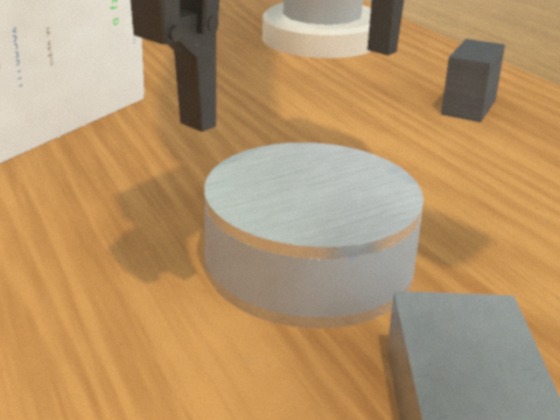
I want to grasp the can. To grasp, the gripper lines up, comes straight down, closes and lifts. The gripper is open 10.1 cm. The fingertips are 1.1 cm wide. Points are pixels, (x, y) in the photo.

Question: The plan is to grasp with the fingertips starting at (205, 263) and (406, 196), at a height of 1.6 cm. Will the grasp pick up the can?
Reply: Yes
